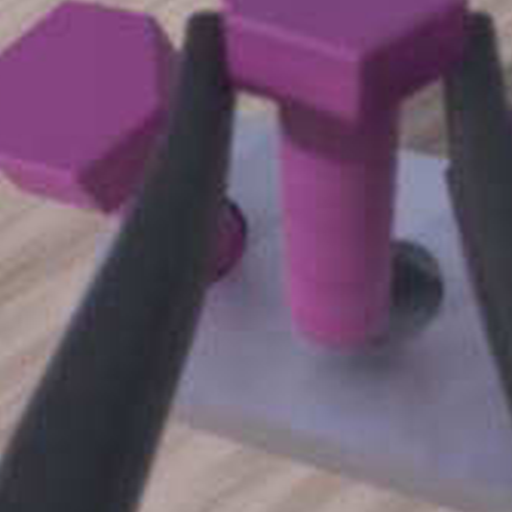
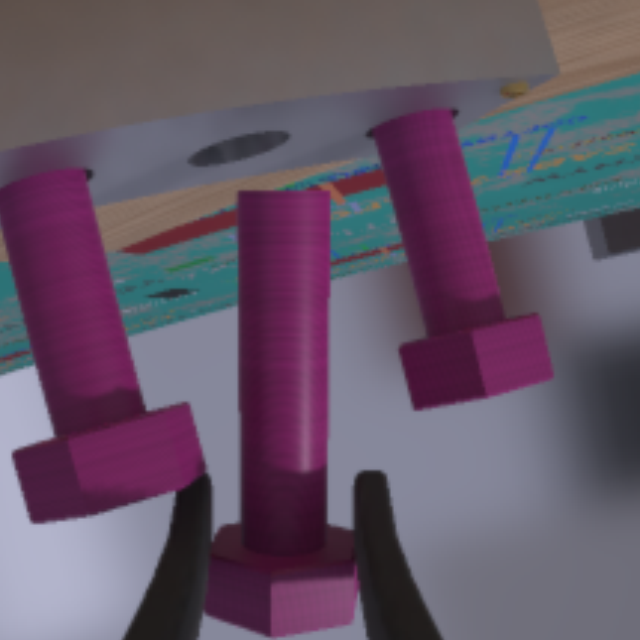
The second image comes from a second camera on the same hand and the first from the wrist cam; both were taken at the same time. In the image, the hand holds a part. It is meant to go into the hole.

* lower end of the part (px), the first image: (339, 305)
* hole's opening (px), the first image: (387, 291)
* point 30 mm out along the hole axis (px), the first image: (333, 199)
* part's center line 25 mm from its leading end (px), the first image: (339, 196)
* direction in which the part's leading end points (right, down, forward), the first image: [0.00, 0.66, 0.75]
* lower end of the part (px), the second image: (283, 191)
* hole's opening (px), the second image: (239, 149)
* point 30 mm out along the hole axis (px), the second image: (288, 336)
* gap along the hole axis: 9 mm
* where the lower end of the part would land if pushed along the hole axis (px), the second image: (268, 133)
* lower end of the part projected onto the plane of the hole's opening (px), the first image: (355, 329)
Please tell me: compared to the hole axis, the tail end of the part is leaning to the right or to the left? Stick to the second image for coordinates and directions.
left
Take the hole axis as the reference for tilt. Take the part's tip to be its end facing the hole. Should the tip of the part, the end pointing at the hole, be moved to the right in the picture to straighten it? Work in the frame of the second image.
No
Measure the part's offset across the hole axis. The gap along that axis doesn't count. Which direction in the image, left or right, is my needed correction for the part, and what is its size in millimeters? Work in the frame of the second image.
Left, 5 mm
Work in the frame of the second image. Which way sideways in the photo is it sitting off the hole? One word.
right
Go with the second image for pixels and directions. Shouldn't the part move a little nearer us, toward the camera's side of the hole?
No
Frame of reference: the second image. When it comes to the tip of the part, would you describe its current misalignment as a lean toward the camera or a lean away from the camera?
Toward
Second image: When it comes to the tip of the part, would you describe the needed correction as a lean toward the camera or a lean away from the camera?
Away
